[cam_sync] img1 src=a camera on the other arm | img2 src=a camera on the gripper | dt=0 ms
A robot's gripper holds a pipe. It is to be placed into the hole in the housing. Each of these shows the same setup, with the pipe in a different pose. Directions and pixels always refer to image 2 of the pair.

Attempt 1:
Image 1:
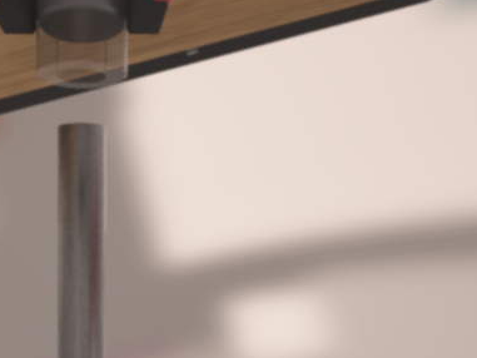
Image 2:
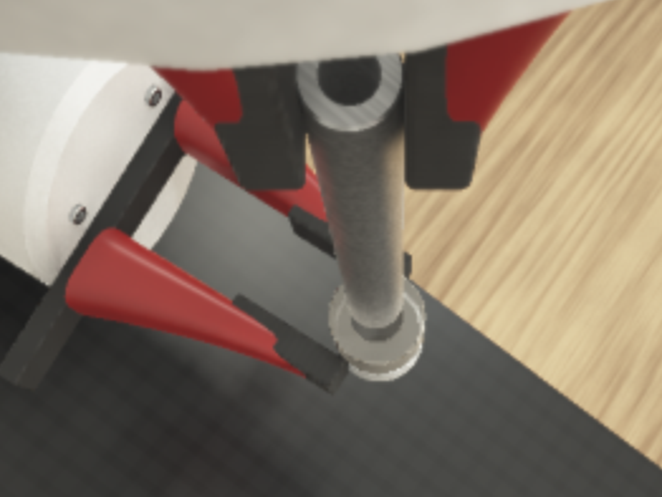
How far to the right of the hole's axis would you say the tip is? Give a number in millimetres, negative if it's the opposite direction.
0.0
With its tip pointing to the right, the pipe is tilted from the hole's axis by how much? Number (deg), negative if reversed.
0
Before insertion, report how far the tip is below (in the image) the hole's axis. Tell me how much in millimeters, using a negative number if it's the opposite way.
0.0
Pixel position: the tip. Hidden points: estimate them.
[375, 300]

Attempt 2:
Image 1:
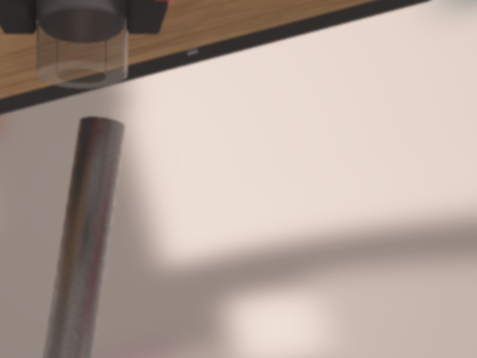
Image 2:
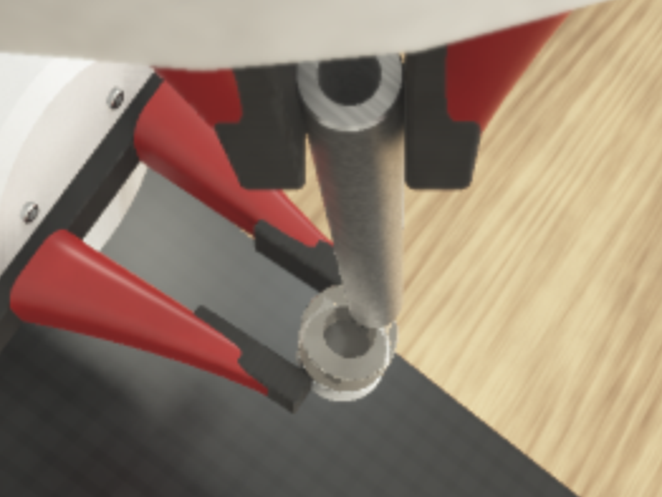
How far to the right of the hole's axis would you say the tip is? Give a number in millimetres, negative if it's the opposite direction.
+3.0
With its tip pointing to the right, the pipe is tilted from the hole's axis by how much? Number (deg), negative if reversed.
+8
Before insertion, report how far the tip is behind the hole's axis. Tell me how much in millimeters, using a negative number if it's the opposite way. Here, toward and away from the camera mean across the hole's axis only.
+4.8
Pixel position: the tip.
[375, 300]
